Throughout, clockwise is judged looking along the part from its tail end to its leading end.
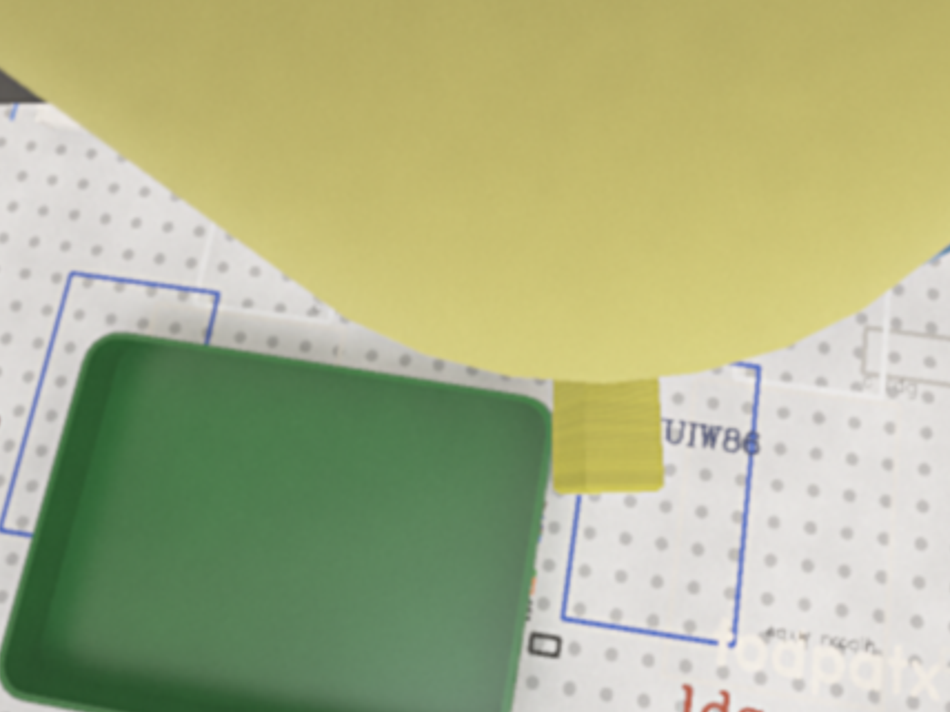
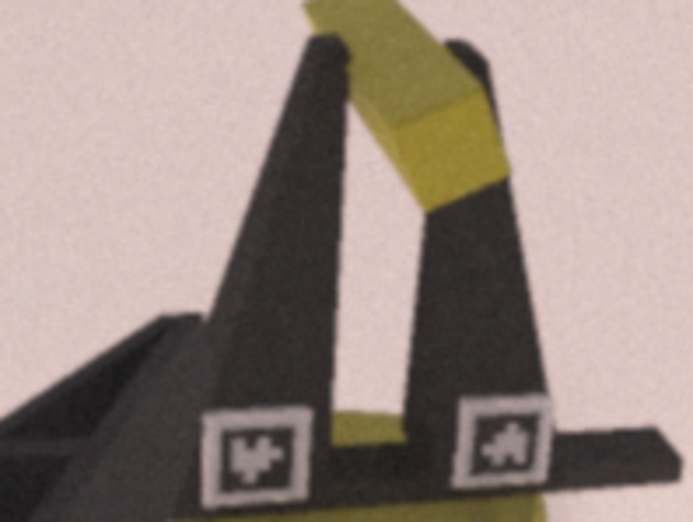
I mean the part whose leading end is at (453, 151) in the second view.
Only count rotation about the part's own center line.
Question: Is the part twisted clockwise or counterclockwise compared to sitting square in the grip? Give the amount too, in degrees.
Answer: Clockwise, 25.5°
